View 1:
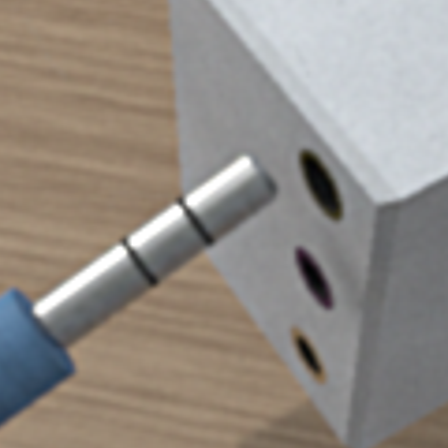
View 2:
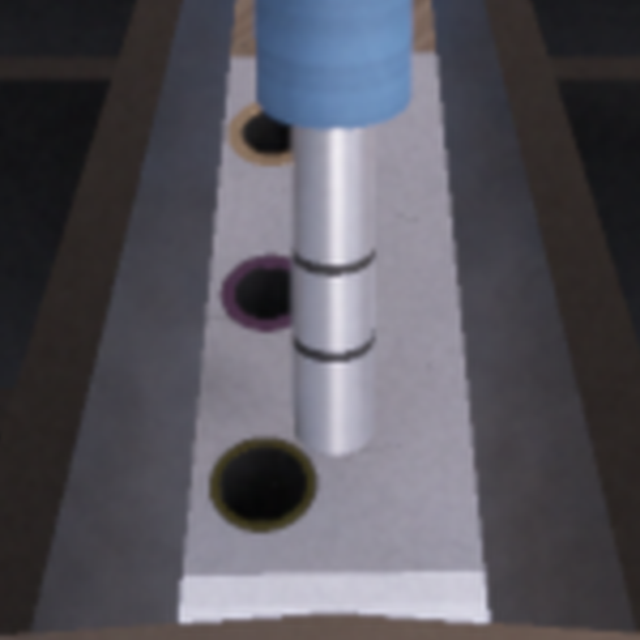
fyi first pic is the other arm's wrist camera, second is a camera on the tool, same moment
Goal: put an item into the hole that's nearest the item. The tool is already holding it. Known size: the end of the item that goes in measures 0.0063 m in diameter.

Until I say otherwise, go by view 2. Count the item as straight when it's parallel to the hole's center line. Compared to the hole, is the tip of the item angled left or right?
Left.
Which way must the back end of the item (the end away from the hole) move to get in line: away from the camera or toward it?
Toward it
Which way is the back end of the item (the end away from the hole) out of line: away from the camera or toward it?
Away from the camera
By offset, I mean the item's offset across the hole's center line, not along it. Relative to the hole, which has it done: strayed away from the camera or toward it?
away
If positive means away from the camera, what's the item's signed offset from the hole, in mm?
+1.3 mm
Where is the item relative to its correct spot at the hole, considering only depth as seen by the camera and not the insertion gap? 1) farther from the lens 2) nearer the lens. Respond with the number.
1
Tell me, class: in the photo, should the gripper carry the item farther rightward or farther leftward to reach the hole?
It should carry it farther leftward.
